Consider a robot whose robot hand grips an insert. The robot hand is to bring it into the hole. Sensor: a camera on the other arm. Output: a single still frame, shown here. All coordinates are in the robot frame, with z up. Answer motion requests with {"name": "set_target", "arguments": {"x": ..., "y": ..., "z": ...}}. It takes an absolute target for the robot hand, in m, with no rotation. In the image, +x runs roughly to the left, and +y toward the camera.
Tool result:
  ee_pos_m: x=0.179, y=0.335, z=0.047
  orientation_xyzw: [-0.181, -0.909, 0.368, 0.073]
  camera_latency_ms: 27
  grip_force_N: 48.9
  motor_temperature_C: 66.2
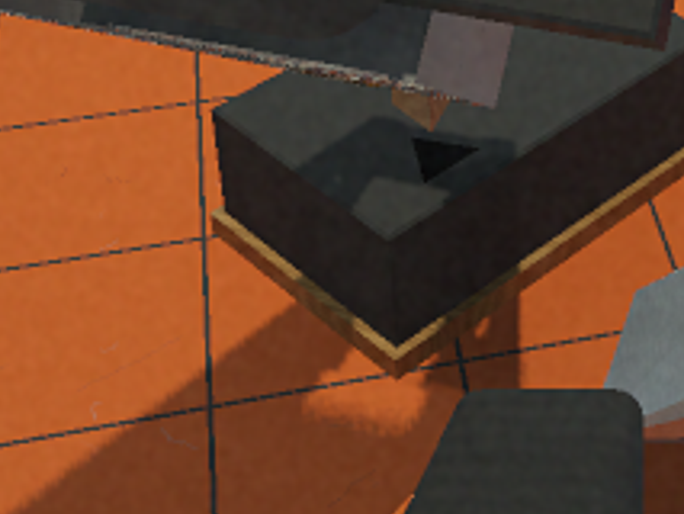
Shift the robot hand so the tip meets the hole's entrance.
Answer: {"name": "set_target", "arguments": {"x": 0.177, "y": 0.334, "z": 0.037}}
